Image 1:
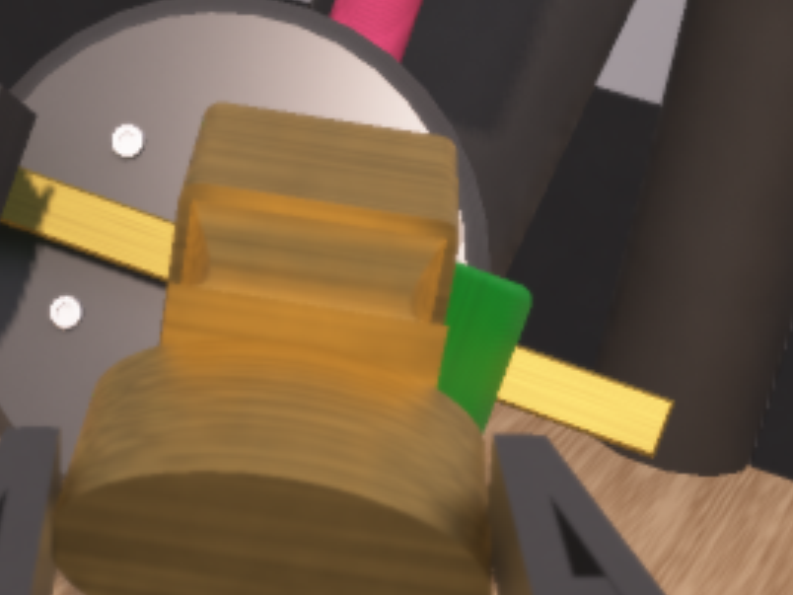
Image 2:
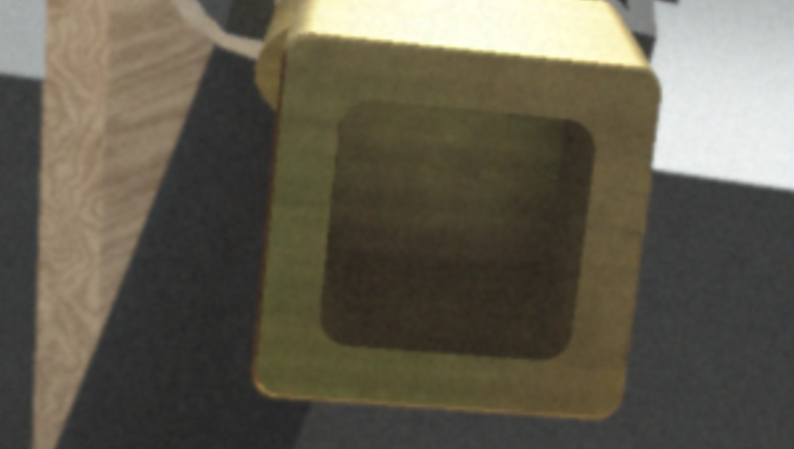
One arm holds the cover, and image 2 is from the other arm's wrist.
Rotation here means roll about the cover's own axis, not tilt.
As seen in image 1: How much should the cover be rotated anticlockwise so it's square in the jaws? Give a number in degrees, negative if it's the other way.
7
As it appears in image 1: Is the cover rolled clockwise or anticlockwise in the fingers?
clockwise
